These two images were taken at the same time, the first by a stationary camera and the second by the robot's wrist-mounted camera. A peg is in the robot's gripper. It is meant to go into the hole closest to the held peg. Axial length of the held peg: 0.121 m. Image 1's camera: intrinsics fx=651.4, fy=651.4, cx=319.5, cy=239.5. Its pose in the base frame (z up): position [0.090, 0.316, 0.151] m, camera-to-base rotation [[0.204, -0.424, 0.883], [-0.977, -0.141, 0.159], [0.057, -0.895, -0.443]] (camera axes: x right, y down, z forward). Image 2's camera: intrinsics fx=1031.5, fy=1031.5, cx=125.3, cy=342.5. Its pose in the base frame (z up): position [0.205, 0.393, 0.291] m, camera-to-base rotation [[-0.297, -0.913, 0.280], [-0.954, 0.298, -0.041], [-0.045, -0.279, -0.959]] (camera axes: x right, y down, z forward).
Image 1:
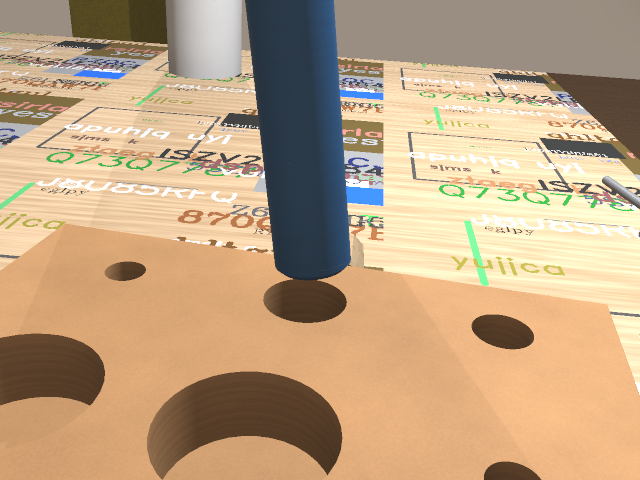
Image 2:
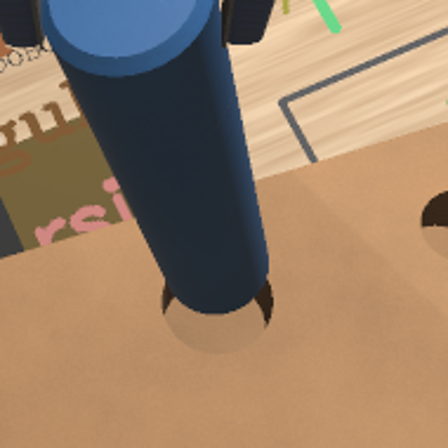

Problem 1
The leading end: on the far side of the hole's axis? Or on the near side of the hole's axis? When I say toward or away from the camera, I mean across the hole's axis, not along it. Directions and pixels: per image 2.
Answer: far side

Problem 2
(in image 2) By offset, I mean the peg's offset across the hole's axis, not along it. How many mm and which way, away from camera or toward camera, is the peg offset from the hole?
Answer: 5.3 mm away from the camera.

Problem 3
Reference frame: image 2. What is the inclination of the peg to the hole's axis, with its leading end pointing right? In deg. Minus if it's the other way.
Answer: 9
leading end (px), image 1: (313, 266)
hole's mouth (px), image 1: (305, 299)
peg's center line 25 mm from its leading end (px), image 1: (307, 199)
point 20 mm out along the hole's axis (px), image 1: (307, 249)
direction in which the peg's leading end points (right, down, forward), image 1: [0.08, 0.93, 0.37]
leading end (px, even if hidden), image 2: (217, 267)
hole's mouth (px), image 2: (217, 300)
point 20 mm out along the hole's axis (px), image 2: (220, 275)
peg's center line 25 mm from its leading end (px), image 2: (204, 231)
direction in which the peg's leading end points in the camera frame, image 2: [0.20, 0.28, 0.94]
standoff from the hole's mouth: 11.0 mm
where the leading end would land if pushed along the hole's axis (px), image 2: (215, 281)
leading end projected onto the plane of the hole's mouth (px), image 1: (311, 292)

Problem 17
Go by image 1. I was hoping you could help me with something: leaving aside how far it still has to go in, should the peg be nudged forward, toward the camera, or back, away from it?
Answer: forward

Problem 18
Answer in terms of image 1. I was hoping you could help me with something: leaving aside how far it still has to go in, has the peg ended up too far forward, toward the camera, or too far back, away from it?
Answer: back
